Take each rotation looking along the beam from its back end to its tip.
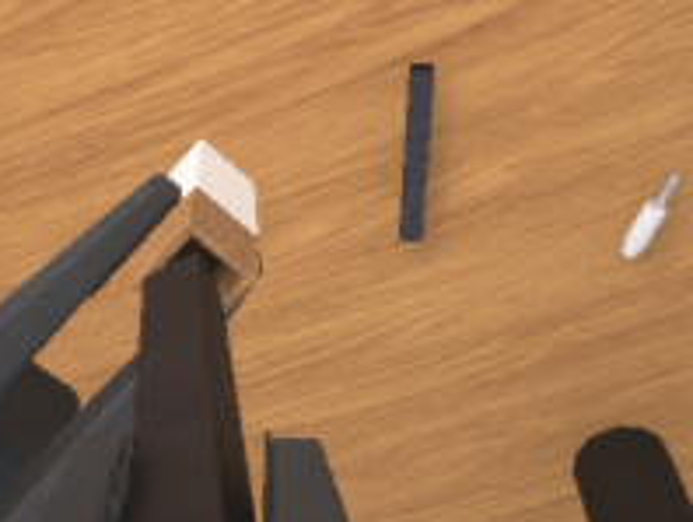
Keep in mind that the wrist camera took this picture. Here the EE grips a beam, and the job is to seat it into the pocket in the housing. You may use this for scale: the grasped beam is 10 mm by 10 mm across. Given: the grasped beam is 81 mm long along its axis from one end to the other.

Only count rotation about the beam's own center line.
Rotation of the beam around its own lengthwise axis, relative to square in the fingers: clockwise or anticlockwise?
Anticlockwise
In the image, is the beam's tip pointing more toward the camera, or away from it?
Away
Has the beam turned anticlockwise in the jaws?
Yes
